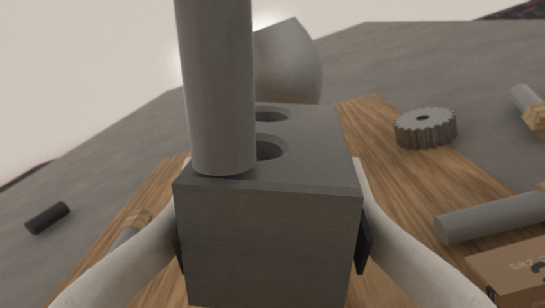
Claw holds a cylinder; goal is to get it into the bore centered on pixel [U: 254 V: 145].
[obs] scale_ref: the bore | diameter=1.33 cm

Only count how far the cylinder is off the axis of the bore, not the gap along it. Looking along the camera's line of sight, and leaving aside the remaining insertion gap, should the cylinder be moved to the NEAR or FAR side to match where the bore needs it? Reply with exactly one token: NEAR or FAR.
FAR

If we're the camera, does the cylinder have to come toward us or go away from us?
away from us

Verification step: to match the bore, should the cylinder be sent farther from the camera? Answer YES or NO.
YES

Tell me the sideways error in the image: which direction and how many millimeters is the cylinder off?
Left, 6 mm

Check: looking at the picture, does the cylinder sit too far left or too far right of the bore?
Too far left

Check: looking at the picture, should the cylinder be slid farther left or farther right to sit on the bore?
Farther right

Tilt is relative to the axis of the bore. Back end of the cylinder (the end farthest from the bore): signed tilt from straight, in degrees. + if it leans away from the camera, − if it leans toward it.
3.9°

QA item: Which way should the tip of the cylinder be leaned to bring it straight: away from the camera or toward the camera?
The tip should be leaned 3.9° away from the camera.

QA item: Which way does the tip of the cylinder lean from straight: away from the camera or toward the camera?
The tip leans 3.9° toward the camera.
